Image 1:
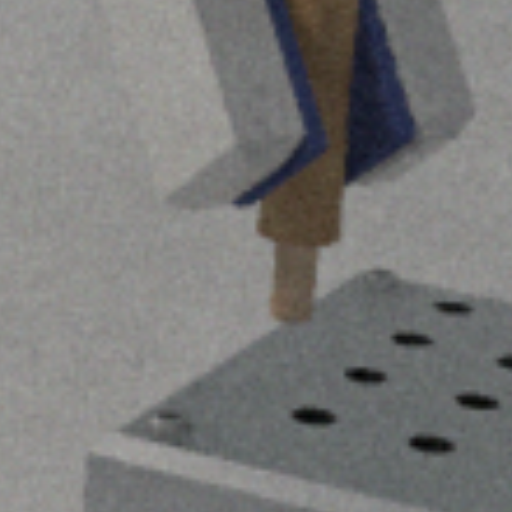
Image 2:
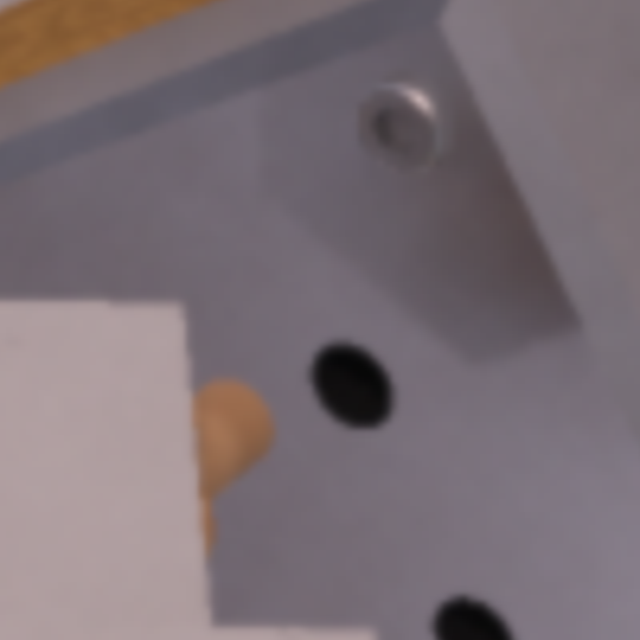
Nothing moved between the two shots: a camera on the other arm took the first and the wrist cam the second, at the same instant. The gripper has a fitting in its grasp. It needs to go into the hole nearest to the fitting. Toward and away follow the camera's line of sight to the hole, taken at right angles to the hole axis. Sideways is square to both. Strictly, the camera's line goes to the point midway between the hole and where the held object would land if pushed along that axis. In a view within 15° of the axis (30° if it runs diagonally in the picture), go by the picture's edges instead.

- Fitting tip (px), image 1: (290, 316)
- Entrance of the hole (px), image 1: (313, 416)
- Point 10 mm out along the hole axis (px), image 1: (323, 318)
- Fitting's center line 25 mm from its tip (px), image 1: (316, 50)
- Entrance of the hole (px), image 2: (352, 386)
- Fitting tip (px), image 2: (237, 419)
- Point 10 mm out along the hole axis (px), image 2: (238, 482)
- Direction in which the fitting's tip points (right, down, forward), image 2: [0.60, -0.46, 0.65]
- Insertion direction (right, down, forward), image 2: [0.60, -0.46, 0.65]
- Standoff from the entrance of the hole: 11 mm
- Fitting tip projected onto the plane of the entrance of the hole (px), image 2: (359, 319)
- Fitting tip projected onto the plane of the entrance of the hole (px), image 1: (280, 421)

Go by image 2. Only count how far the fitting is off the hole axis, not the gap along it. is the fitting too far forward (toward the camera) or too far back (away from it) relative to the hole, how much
too far forward, 3 mm

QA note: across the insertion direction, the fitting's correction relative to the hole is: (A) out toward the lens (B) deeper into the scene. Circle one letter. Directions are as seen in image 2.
B

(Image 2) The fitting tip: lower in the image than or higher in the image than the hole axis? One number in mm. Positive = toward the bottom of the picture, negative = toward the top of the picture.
-2

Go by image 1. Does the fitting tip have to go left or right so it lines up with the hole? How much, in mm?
Right, 3 mm

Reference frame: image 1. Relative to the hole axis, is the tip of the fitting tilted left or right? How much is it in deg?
0°
